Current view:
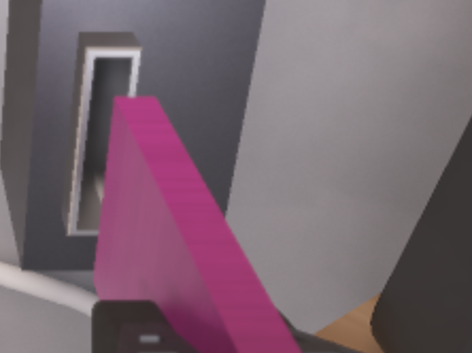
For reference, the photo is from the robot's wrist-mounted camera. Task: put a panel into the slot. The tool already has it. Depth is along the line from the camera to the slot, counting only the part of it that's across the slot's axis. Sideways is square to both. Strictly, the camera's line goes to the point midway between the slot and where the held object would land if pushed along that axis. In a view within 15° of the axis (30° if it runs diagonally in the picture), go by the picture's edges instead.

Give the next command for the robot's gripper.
It's lined up and straight, so push it straight in.
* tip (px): [122, 192]
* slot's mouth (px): [103, 147]
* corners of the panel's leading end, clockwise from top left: [114, 96], [154, 96], [129, 279], [92, 279]
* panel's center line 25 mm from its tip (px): [171, 310]
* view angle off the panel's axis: 43°
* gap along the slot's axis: 12.5 mm
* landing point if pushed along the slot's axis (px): [103, 147]
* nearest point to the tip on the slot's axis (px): [122, 192]
